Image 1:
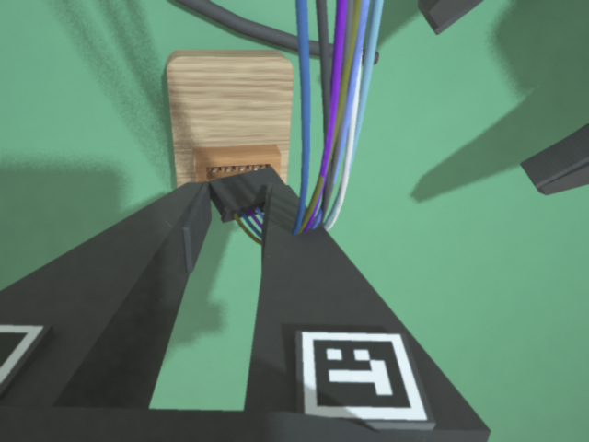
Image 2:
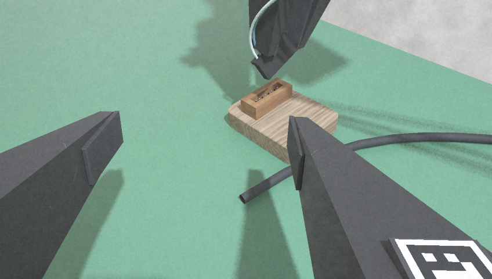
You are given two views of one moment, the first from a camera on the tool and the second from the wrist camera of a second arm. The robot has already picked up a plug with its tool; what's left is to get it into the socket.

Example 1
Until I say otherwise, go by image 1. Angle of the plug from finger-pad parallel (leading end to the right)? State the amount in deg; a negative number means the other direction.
-33

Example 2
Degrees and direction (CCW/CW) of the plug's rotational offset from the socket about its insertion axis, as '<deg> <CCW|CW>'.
7 CW

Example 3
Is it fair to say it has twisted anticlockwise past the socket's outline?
No

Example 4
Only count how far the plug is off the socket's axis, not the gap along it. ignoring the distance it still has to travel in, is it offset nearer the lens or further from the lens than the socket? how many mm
nearer the lens, 10.2 mm

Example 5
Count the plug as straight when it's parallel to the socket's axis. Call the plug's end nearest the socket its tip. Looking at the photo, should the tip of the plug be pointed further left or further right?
It should be pointed further right.

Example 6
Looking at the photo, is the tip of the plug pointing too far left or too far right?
It's pointing too far left.

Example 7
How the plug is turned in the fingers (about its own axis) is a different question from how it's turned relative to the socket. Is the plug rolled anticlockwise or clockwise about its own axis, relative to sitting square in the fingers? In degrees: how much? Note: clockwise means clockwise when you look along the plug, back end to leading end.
20 deg clockwise

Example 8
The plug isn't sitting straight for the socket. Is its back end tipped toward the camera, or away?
Away

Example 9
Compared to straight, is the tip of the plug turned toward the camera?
Yes
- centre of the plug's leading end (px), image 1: (239, 177)
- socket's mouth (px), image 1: (239, 171)
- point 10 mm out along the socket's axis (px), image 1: (242, 182)
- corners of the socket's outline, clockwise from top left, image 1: (206, 167), (270, 163), (270, 175), (206, 179)
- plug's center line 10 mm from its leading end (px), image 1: (253, 197)
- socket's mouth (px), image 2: (267, 91)
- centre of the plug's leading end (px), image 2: (281, 64)
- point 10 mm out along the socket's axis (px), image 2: (266, 79)
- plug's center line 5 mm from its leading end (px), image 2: (277, 58)
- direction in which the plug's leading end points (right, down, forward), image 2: [0.55, 0.63, 0.55]
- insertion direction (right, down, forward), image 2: [0.05, 0.74, 0.67]
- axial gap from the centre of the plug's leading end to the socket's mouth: 23.5 mm
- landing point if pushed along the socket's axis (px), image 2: (280, 95)
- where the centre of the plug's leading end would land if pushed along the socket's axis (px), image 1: (231, 150)

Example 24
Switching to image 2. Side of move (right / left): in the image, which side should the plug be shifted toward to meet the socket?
Left

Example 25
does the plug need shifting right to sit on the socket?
no

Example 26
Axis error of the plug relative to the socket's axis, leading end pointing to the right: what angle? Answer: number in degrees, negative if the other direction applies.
+31

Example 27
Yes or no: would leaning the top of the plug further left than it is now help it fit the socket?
no
